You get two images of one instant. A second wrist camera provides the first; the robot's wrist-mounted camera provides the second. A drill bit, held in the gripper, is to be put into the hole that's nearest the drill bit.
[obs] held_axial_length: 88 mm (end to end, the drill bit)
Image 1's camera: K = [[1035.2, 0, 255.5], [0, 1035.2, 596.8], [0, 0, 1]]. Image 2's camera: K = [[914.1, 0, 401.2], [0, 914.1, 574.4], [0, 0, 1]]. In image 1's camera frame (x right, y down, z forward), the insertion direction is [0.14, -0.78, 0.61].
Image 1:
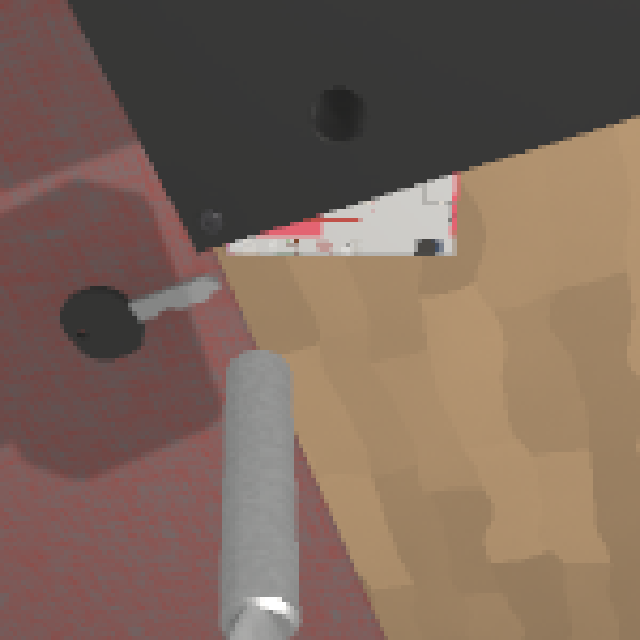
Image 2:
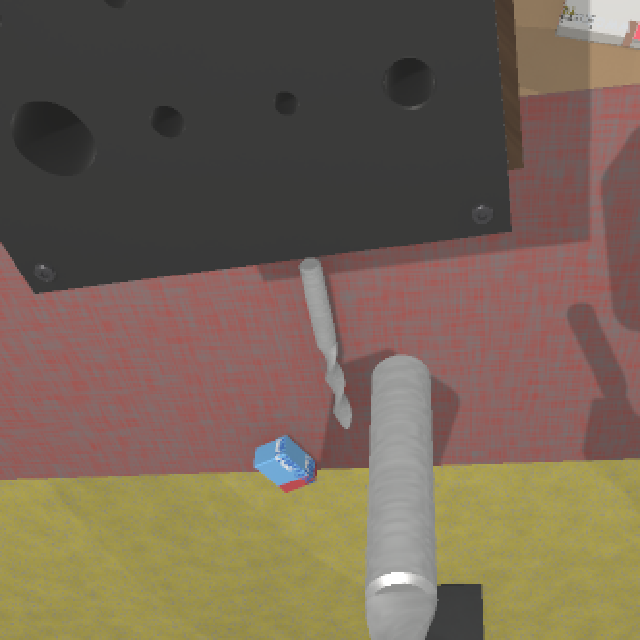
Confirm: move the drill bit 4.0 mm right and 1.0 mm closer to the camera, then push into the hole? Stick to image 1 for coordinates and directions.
No. Tilt the drill bit's back end 8 degrees left and 2 degrees farther from the camera, pivoting on its leading end. Then make that move, and guide it straight in.
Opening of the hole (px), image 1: [338, 116]
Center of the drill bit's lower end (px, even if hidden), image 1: [258, 372]
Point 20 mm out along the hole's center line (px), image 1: [326, 183]
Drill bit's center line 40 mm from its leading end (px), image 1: [259, 631]
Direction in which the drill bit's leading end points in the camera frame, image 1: [0.00, -0.78, 0.63]
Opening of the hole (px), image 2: [409, 84]
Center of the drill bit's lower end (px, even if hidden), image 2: [401, 374]
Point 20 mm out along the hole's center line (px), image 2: [408, 156]
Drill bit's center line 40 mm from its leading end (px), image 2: [401, 603]
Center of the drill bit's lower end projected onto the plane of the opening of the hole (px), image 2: [406, 106]
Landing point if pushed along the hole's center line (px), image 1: [313, 116]
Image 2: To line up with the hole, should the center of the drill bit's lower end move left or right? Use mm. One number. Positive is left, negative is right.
-0.5
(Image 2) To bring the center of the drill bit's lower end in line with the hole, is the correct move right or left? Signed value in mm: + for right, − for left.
0.5
